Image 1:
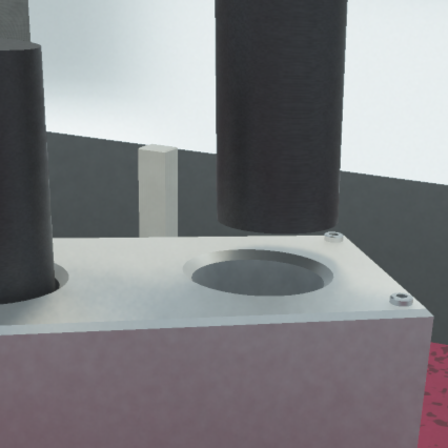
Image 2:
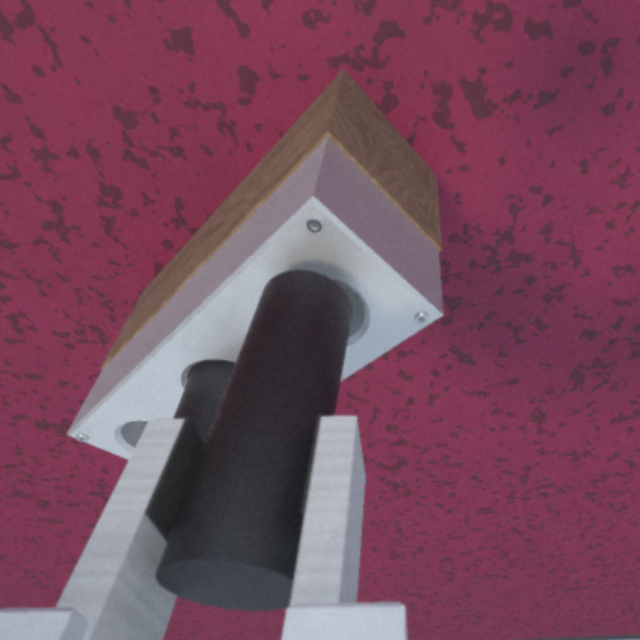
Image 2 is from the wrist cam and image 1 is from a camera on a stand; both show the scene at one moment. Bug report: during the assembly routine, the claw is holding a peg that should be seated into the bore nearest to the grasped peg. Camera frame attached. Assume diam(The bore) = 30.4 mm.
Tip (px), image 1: [277, 219]
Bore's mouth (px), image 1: [258, 271]
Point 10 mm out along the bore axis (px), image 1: [260, 228]
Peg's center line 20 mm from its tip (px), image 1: [279, 132]
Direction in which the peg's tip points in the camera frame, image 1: [-0.05, 0.92, 0.39]
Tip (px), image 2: [307, 307]
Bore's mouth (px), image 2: [320, 315]
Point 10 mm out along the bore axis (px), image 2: [317, 335]
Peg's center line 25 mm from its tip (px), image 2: [292, 364]
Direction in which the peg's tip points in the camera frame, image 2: [0.03, -0.75, 0.66]
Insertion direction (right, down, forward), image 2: [-0.01, -0.75, 0.66]
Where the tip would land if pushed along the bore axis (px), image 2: [311, 288]
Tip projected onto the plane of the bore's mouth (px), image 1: [275, 258]
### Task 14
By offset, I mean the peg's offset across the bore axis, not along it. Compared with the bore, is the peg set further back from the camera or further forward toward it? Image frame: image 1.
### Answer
Further back
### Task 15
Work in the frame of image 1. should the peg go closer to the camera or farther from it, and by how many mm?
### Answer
closer to the camera, 11 mm
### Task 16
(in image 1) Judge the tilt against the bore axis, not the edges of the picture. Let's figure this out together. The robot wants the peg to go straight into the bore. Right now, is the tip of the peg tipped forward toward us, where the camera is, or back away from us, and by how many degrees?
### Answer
Forward toward us, 2 degrees.
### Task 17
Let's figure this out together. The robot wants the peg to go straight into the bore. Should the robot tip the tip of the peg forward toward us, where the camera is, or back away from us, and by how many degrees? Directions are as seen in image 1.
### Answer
Back away from us, 2 degrees.
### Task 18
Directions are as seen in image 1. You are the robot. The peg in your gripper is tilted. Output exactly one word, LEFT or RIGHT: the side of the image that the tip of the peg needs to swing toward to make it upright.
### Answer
LEFT
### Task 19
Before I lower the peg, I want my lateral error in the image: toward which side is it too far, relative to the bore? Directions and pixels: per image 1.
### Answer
The right.
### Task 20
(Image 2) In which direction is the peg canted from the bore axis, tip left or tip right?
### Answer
Right
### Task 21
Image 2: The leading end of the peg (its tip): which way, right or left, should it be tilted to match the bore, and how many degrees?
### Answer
Left, 2°
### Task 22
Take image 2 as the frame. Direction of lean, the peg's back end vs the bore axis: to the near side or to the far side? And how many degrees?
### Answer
0°
